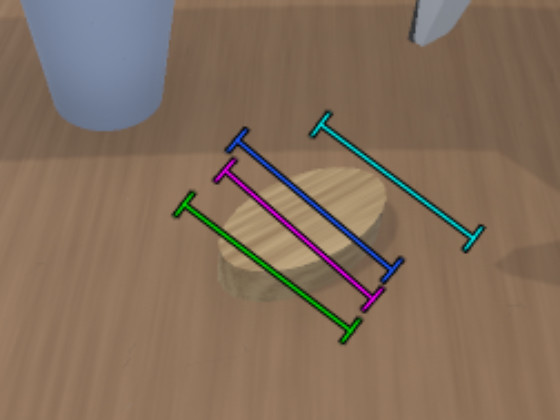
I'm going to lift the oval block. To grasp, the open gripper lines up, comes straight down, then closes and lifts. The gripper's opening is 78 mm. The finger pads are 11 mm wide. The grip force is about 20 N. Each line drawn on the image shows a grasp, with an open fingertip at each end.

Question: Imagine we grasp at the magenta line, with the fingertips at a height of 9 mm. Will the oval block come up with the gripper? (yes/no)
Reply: yes
